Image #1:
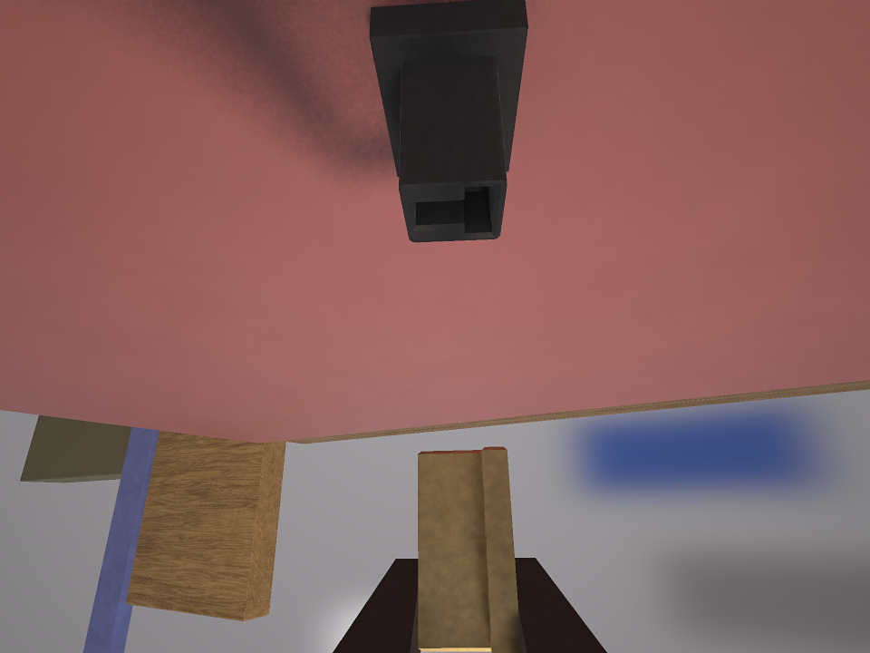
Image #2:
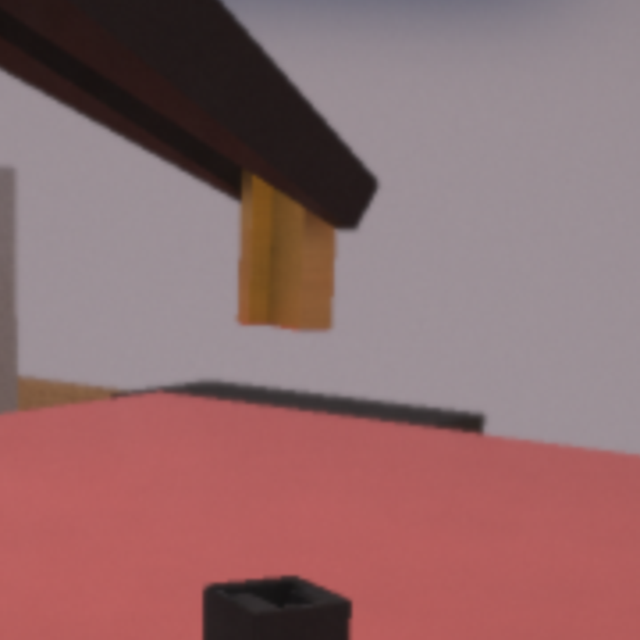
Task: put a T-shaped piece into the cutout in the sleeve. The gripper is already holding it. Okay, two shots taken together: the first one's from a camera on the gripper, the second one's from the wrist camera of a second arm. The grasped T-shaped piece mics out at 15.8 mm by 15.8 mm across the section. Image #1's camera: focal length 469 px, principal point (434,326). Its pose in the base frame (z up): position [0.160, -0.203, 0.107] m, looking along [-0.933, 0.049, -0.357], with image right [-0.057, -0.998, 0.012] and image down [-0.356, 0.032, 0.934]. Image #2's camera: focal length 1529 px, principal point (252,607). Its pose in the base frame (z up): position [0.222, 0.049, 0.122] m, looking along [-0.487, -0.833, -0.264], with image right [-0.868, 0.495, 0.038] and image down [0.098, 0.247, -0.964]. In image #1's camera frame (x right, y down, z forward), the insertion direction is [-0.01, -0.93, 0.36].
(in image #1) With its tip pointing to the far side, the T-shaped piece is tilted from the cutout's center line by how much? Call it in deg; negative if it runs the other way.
0
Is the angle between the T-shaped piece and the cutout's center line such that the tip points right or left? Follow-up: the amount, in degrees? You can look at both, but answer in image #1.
0°
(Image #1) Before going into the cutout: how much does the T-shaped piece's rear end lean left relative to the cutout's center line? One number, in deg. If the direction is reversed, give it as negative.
0
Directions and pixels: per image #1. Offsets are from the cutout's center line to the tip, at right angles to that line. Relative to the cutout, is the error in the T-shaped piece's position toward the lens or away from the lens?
Away from the lens
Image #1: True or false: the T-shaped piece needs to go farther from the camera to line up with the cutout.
False
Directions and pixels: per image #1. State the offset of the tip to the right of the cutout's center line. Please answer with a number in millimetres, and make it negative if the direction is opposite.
0.0
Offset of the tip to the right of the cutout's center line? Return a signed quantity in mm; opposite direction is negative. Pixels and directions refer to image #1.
0.0
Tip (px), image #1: (461,452)
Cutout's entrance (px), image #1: (453,215)
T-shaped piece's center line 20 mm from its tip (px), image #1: (465,571)
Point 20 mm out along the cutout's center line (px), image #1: (456,296)
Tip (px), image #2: (293,327)
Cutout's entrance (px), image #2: (277,592)
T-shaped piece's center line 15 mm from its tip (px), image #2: (296,246)
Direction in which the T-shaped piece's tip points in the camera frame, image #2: [-0.03, 0.96, 0.26]
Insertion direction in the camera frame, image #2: [-0.04, 0.96, 0.26]
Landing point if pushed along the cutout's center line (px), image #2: (281,591)
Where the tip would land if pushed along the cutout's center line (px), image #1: (453,218)
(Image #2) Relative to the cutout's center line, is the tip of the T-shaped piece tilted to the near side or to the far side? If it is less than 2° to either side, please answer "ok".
ok
